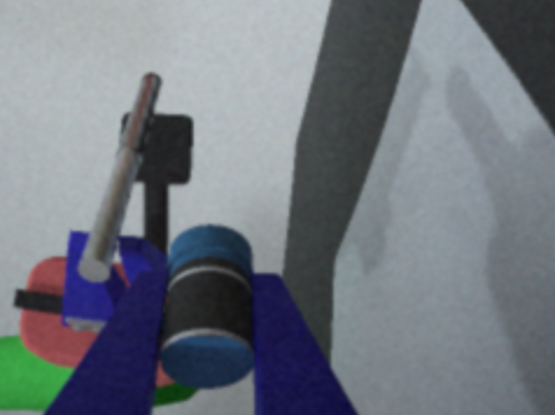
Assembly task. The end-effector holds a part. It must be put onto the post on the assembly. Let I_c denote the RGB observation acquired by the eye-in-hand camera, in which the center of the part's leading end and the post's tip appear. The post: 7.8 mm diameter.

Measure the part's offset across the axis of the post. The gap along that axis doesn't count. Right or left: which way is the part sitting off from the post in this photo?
right
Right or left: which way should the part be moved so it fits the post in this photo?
left
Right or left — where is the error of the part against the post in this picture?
Right
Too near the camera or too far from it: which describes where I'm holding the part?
Too near the camera.
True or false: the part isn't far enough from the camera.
True
